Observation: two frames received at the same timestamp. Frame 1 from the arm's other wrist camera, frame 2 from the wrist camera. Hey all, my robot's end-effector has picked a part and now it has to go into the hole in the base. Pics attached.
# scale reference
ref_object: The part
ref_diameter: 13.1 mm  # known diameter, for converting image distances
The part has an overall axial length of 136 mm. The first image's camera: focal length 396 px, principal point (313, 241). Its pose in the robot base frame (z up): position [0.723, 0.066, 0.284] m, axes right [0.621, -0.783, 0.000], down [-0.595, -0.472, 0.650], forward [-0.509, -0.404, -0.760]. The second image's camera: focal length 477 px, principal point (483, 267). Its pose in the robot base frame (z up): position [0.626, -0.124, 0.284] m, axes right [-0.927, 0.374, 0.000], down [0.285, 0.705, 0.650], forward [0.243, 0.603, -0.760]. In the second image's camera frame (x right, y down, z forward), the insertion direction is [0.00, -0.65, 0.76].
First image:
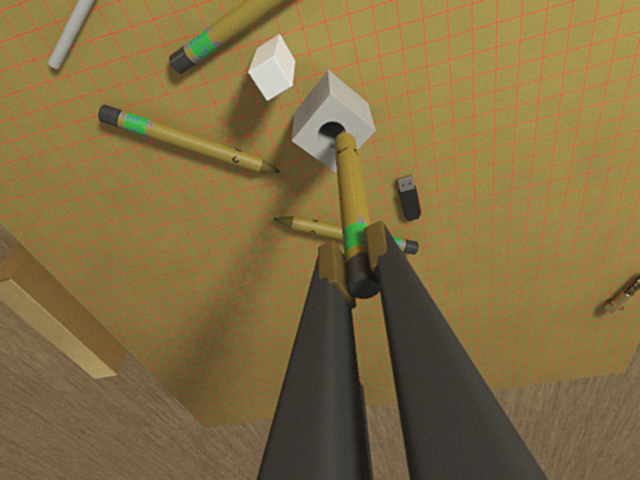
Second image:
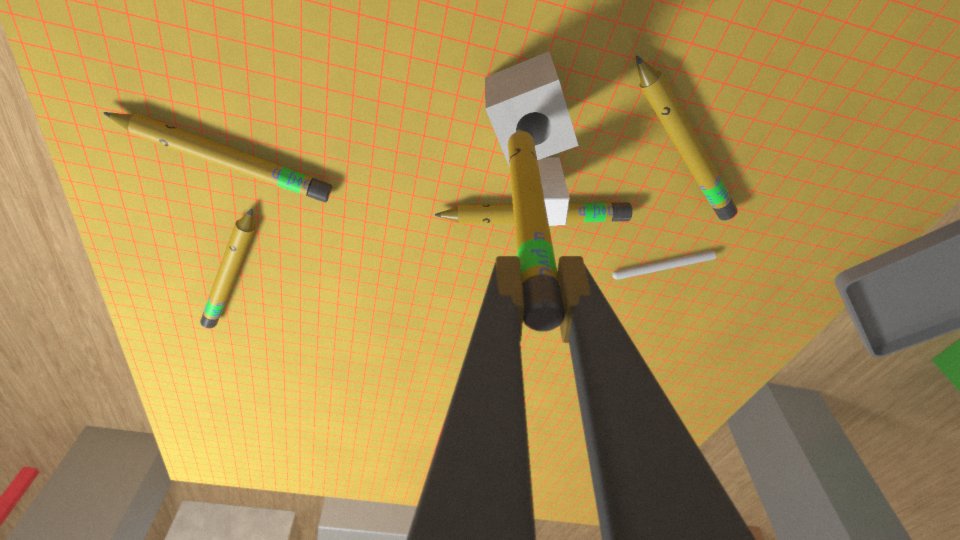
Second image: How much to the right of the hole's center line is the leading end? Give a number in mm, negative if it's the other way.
-7.6
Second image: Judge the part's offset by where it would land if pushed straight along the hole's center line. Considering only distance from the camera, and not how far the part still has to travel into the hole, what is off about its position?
It is too close to the camera
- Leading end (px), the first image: (343, 130)
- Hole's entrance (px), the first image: (332, 135)
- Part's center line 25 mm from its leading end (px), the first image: (345, 149)
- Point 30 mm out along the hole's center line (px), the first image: (333, 157)
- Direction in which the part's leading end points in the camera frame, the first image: [0.00, -0.65, 0.76]
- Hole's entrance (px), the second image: (533, 129)
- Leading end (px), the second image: (518, 129)
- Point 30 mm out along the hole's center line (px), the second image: (538, 156)
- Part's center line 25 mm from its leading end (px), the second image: (521, 151)
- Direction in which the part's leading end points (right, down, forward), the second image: [0.00, -0.65, 0.76]
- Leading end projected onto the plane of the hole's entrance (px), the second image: (518, 128)
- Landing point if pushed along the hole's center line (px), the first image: (343, 129)
